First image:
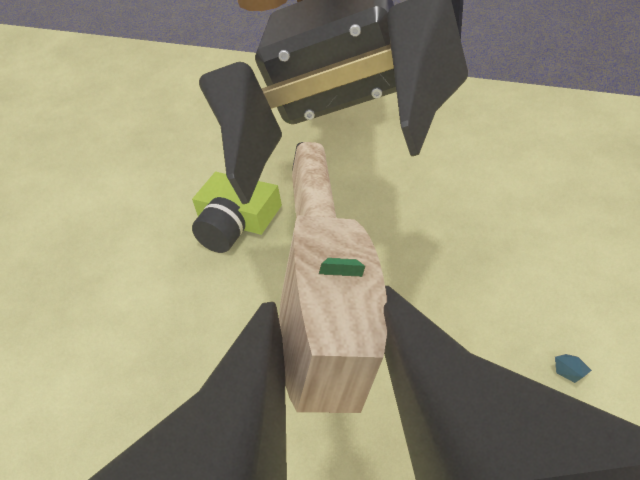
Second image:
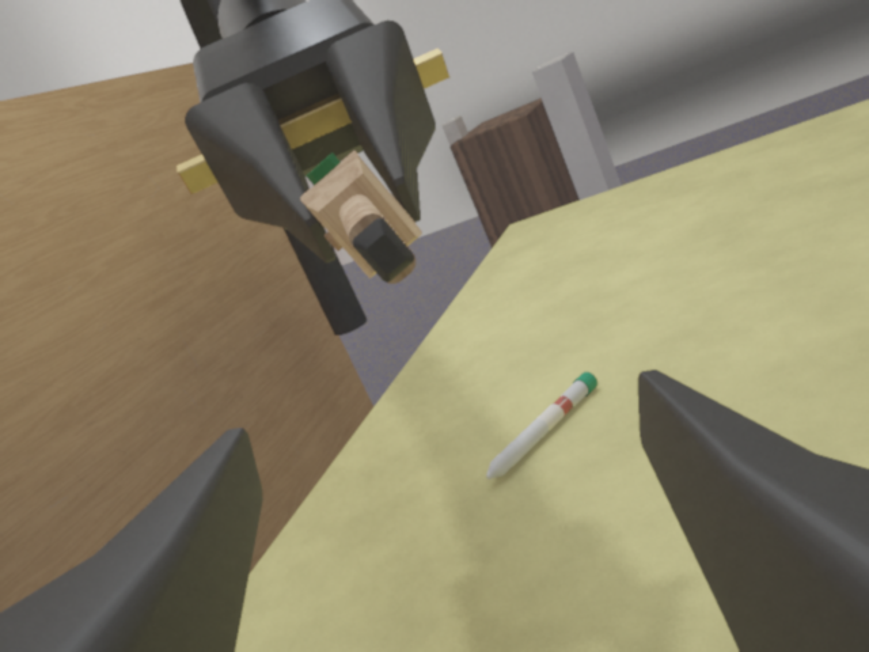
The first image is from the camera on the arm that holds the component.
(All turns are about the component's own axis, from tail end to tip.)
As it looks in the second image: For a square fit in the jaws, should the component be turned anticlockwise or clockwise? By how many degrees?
16° clockwise
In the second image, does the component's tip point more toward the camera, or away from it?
Toward
